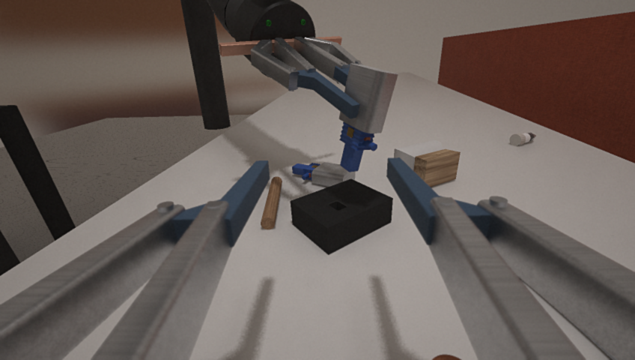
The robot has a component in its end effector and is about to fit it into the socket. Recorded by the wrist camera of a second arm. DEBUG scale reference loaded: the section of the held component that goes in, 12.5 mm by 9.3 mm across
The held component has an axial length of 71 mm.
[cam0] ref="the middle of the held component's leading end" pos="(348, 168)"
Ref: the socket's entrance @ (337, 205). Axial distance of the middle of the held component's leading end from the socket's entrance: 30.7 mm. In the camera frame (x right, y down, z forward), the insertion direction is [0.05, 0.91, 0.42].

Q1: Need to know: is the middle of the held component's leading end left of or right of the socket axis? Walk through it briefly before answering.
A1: Tip at (348, 168), socket at (337, 205)
Gap along the axis ≈ 30.7 mm
Pushed straight in, it lands at (349, 203)
Its miss has a component of 11.4 px right
Scale that way ≈ 1.26 px/mm
Offset = 11.4 / 1.26 = 9.0 mm
So: Right
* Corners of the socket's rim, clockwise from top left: (328, 204), (337, 200), (347, 206), (338, 210)
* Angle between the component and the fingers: 78 deg
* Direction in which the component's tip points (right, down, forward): [-0.17, 0.88, 0.44]
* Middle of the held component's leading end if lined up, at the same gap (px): (336, 169)
